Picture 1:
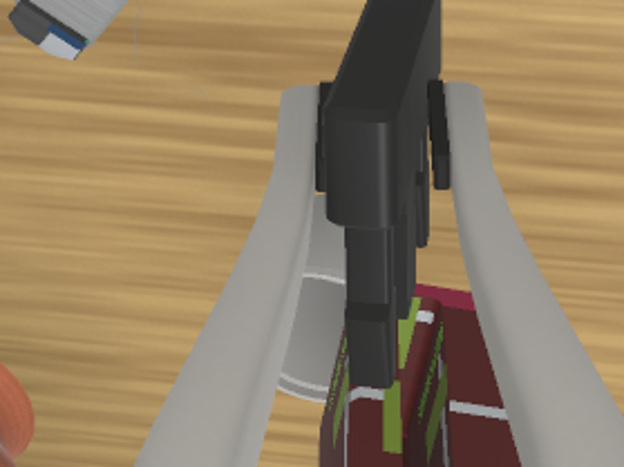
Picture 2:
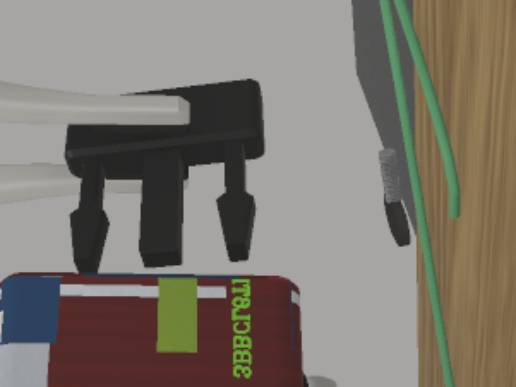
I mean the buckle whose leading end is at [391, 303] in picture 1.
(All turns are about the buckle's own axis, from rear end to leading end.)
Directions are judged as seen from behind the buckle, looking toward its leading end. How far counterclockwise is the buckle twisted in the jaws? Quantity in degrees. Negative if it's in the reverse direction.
-11

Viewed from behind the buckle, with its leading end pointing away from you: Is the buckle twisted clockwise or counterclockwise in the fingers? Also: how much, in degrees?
11 degrees clockwise

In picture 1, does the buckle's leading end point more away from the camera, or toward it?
Away

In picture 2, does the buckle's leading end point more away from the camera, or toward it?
Toward
